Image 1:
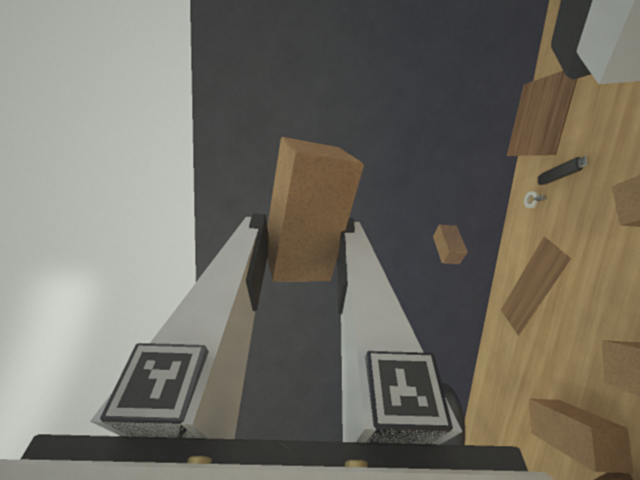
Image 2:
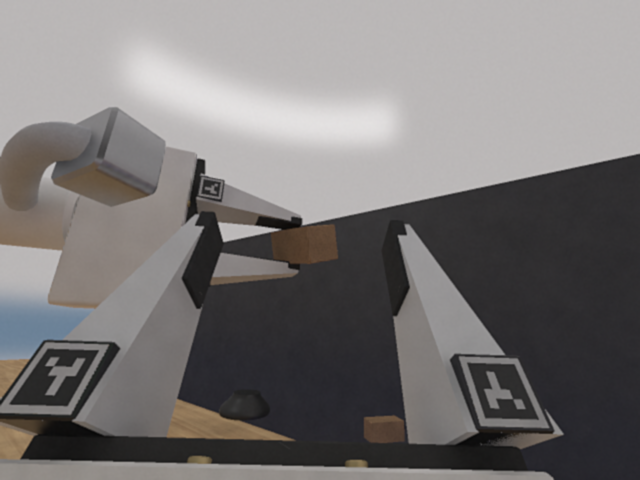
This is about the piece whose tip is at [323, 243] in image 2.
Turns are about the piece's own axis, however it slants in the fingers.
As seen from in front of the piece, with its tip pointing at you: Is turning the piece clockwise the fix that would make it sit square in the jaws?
Yes
